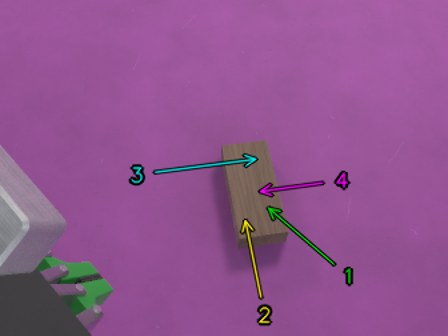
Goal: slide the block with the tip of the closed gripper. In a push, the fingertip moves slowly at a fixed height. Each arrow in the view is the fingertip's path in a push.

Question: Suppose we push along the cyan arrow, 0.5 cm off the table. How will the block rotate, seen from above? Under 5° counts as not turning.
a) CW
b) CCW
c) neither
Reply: a
